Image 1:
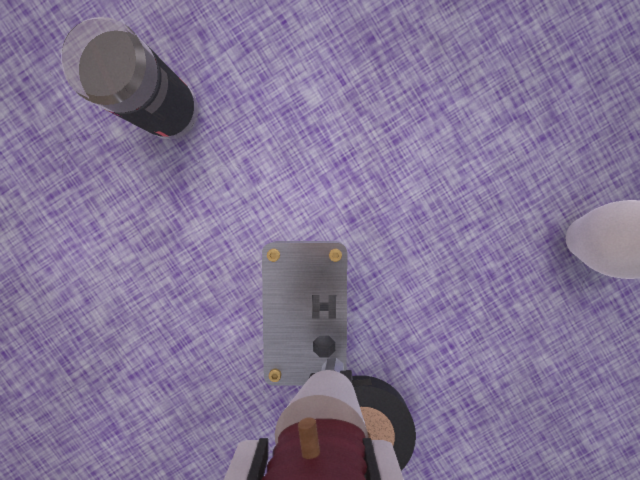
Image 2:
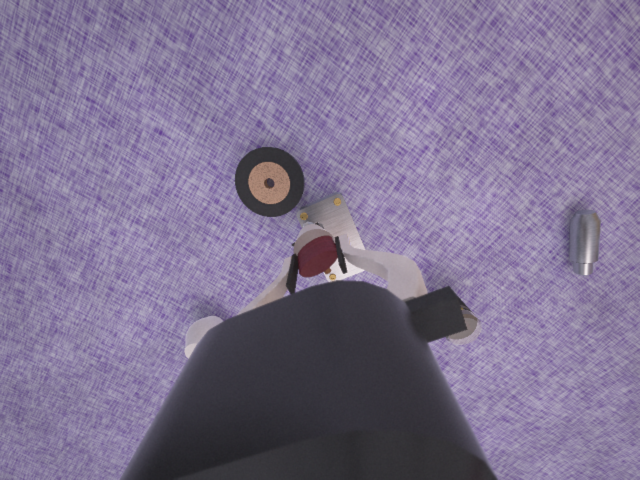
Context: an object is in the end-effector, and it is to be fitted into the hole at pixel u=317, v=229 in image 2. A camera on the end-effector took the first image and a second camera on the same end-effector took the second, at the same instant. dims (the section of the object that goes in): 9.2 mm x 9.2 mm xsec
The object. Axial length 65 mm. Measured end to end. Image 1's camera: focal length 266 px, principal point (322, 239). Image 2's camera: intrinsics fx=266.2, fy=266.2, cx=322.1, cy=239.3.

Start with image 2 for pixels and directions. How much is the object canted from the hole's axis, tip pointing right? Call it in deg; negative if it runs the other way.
-9

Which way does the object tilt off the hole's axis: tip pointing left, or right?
left

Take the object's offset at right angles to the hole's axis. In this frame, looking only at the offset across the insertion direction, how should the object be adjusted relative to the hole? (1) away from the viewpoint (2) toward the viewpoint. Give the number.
1

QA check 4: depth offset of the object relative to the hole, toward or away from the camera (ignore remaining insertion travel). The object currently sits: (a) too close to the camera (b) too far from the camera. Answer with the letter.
a

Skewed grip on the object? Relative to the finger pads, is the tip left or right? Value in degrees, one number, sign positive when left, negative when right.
+7
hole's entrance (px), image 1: (324, 346)
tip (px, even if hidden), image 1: (333, 368)
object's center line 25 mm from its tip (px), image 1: (327, 401)
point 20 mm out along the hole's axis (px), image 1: (324, 370)
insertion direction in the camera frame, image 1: [0.00, -0.07, 1.00]
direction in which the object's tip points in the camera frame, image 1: [0.13, 0.02, 0.99]
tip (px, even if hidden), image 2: (308, 227)
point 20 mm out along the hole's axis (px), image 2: (316, 236)
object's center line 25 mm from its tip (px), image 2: (311, 238)
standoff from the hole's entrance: 8.4 mm
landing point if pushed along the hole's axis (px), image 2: (309, 224)
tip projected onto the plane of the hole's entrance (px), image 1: (332, 358)
